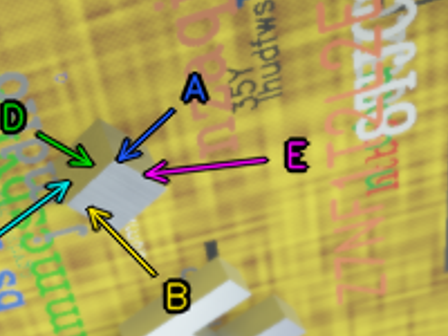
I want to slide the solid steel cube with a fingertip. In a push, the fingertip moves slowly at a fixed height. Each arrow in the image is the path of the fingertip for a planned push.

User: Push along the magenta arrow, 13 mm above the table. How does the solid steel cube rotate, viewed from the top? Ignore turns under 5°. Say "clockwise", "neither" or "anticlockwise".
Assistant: neither
